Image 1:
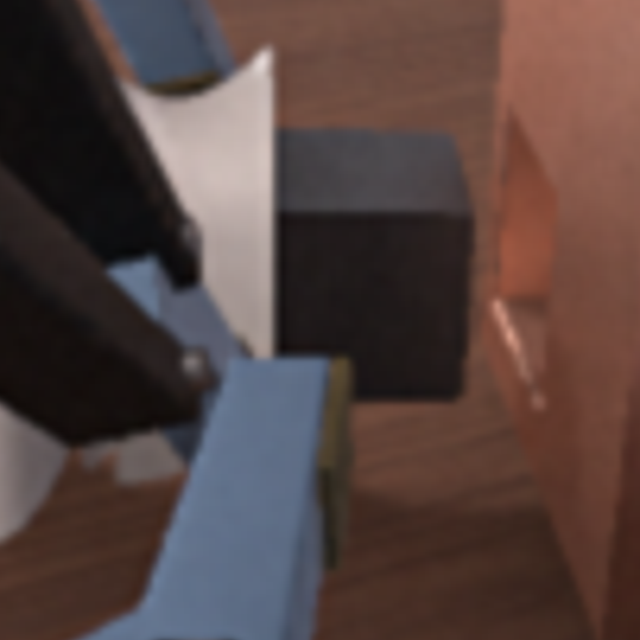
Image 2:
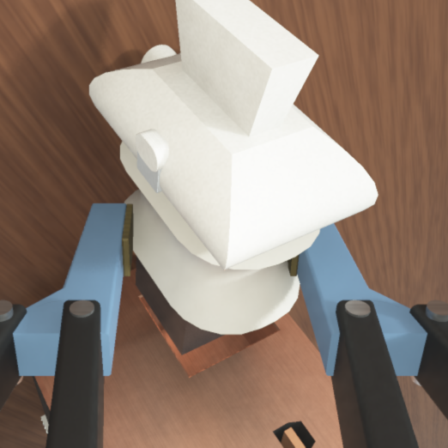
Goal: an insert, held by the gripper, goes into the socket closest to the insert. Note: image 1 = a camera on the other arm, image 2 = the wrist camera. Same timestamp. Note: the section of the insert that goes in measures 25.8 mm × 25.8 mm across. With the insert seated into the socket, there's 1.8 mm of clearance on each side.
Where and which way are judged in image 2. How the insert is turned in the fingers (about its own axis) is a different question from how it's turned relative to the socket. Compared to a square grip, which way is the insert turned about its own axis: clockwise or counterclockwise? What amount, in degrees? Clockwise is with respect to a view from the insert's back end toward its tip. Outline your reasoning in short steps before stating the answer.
Across its tip, its midline runs from (159, 320) to (233, 287)
Square in the fingers, that would run from (153, 301) to (240, 305)
So it's rolled about 30° counterclockwise
=> 30 deg counterclockwise
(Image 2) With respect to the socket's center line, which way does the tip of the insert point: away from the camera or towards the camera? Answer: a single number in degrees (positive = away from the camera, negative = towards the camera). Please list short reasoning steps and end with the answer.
Tip at (197, 303)
50 mm back along its center line: (217, 171)
If it were straight, that would be at (203, 176)
The difference has a component of 6.5 px away from the camera
At about 3.13 px/mm, that's 6.5 / 3.13 = 2.1 mm
Its back end leans asin(2.1 / 50) = 2° that way, so its tip points towards the camera
=> -2
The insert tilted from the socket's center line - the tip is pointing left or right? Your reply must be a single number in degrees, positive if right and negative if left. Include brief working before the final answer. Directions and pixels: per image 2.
Tip at (197, 303)
50 mm back along its center line: (217, 171)
If it were straight, that would be at (203, 176)
The difference has a component of 14.3 px right
At about 4.47 px/mm, that's 14.3 / 4.47 = 3.2 mm
Its back end leans asin(3.2 / 50) = 4° that way, so its tip points left
=> -4
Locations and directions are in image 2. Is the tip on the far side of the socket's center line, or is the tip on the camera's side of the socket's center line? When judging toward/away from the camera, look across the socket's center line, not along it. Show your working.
Image 2: tip at (197, 303), socket at (207, 313)
Image 1: tip at (459, 263), socket at (522, 252)
Let g be the gap along the axis, d the offset away from image 2's camera, and s the offset to the right in image 2
s ≈ -3.1 mm
In image 2 it looks 2.4 mm out along the axis: 0.55 g + 0.84 d + 0.01 s = 2.4
In image 1 it looks 8.2 mm out along the axis: 0.98 g + 0.19 d + 0.11 s = 8.2
Solving: g = 9.3 mm, d = -3.2 mm
=> camera's side
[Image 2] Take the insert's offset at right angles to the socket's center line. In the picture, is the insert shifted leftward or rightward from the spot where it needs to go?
It's shifted leftward.
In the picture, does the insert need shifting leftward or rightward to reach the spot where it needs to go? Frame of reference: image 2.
It needs shifting rightward.
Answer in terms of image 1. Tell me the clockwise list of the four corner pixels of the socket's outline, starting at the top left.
(507, 103), (557, 196), (539, 407), (493, 299)
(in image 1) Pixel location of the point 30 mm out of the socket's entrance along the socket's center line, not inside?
(294, 260)
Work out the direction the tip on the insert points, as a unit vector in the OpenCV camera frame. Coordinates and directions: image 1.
[0.99, -0.01, 0.14]
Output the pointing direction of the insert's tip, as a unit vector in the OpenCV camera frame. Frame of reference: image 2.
[-0.07, 0.71, 0.71]
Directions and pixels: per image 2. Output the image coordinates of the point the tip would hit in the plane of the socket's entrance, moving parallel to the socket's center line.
(196, 321)
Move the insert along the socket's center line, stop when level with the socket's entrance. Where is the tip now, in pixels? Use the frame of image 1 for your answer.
(530, 261)
